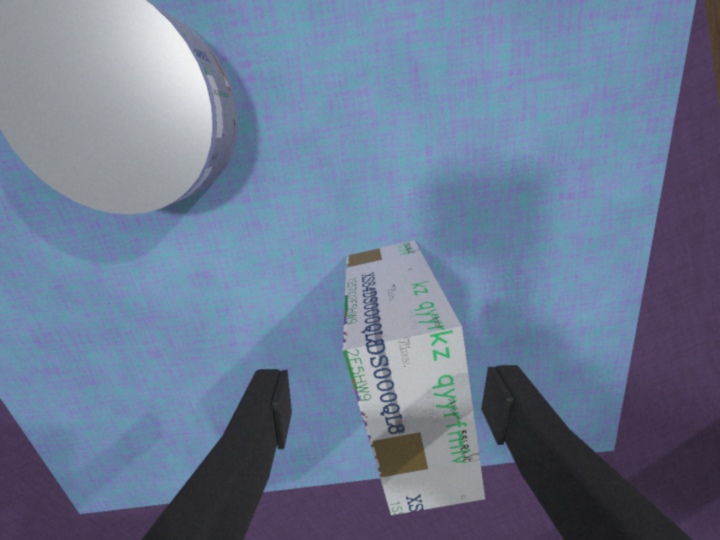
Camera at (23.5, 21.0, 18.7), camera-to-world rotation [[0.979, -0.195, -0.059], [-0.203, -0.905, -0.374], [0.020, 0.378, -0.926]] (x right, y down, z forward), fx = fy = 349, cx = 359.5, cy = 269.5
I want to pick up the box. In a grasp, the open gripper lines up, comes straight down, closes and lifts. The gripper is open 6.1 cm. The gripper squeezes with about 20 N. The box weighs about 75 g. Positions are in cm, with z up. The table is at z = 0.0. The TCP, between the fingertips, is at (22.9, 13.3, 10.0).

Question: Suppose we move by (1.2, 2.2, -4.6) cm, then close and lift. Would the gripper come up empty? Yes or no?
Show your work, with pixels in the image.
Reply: Open fingertips: (323, 266) and (471, 264)
Their height above the table: 5.4 cm
Way in: clear.
The fingers overlap it by 3.8 cm from their tips.
They meet a corner or a slope.
That's too steep for friction to hold.
Answer: Yes

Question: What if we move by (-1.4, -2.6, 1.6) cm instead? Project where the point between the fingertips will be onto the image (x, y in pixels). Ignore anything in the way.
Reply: (360, 500)

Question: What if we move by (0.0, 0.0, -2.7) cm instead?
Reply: (381, 341)

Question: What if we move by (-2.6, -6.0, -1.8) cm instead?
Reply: (348, 477)

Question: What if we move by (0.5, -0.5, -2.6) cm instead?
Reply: (395, 351)
